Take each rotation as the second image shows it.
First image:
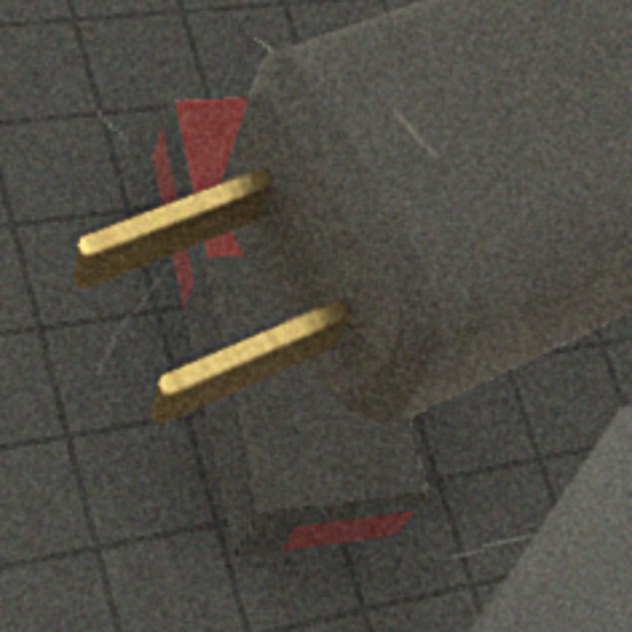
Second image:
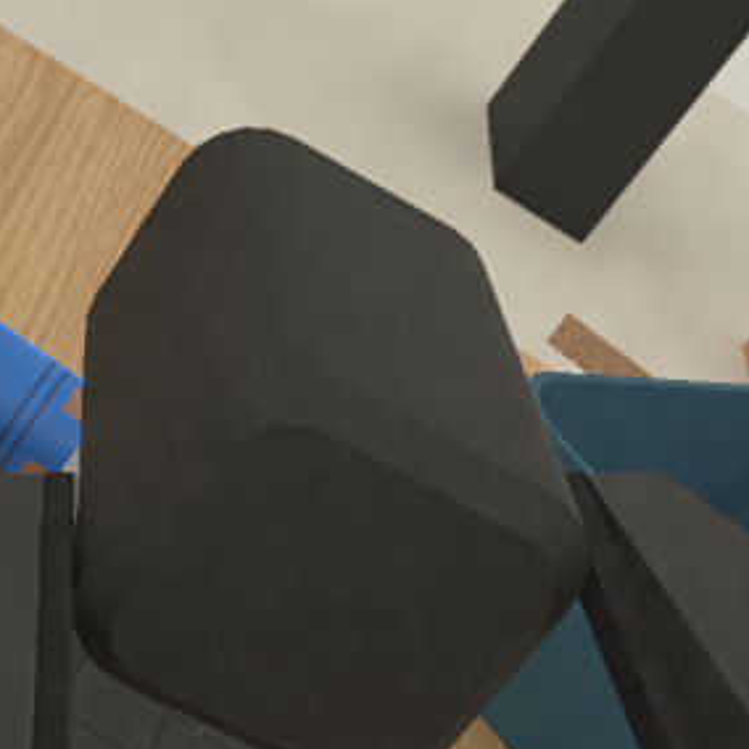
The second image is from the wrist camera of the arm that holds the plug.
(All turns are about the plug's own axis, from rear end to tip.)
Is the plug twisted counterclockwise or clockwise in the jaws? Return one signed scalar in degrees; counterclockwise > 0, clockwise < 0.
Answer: -30

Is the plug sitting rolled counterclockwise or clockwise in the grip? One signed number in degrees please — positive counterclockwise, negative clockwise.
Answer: -30
